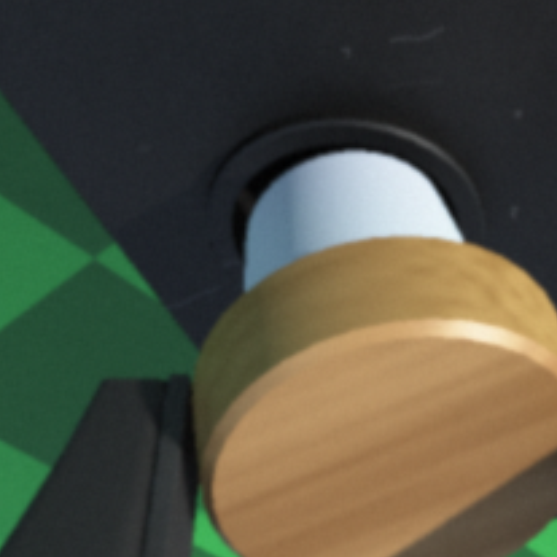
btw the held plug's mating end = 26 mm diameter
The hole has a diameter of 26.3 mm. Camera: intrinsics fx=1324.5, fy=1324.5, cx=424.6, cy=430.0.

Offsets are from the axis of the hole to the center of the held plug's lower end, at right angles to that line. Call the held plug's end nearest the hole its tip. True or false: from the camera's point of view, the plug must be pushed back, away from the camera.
True

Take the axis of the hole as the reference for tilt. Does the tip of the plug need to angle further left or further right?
Further right

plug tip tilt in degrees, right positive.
-9.5

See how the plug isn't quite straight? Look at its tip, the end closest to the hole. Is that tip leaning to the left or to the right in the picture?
Left

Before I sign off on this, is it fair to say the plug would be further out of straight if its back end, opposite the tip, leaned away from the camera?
No

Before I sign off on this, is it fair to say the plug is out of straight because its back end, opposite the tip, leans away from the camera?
No
